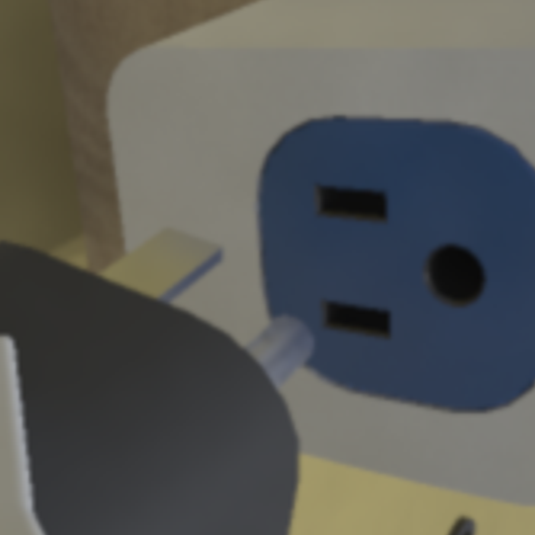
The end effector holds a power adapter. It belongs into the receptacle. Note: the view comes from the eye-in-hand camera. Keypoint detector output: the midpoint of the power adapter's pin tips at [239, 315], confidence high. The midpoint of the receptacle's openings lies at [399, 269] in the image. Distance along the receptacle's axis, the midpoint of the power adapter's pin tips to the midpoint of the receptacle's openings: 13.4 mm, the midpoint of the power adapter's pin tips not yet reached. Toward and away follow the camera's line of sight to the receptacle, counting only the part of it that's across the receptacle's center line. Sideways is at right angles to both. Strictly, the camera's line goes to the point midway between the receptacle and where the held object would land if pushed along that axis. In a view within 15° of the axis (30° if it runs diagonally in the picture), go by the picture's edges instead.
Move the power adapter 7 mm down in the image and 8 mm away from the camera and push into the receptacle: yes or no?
No. That move goes the wrong way. Tilt the power adapter's rear end 3° up in the image, pivoting on its tip. Twist it 11° counterclockwise, as seen from its rear end. Shift the power adapter 7 mm down in the image and 8 mm toward the camera. Then guide it straight in.
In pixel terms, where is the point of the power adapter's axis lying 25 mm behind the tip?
[63, 462]
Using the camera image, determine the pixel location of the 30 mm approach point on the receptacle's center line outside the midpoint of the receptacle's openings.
[230, 426]
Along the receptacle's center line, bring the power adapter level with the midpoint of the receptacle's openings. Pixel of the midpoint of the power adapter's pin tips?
[309, 259]
